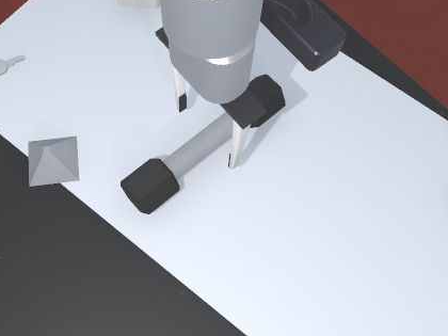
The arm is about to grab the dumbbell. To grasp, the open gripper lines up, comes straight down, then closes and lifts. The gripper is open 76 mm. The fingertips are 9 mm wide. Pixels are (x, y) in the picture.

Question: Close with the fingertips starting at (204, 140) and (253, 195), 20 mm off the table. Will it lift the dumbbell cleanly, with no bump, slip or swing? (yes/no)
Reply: no
